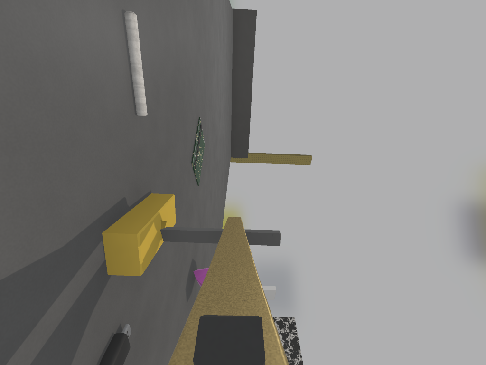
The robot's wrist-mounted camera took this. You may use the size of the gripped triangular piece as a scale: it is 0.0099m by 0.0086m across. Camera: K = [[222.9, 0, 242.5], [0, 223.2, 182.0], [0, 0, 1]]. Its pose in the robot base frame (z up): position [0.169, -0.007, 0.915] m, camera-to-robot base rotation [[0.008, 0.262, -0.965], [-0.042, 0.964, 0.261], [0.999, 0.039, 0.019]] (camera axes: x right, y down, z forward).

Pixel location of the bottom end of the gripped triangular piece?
(163, 232)
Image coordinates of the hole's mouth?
(163, 226)
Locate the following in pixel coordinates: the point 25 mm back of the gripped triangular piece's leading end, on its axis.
(201, 233)
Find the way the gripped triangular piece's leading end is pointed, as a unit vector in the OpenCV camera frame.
[-1.00, -0.01, 0.10]
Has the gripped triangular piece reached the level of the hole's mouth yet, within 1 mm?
Yes
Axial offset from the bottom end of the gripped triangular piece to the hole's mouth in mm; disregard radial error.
0.7 mm
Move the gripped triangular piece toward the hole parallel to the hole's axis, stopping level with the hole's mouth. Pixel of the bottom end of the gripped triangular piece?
(162, 232)
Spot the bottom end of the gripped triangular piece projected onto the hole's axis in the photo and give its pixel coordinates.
(164, 226)
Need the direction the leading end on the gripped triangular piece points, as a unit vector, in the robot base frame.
[-0.10, 0.06, -0.99]
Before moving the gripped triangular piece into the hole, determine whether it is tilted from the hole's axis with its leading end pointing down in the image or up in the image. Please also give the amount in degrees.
0°
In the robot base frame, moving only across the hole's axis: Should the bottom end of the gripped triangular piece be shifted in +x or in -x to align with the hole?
-x
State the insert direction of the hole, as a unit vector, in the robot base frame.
[0.00, 0.00, -1.00]
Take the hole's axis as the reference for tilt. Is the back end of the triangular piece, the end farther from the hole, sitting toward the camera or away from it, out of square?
Toward the camera
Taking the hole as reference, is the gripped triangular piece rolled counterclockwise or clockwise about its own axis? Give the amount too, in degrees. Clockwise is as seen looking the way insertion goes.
Can't tell exactly from this view: somewhere between 12° clockwise and 18° counterclockwise. A closer look or another angle would help.
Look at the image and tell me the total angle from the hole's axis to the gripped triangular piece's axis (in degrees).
7
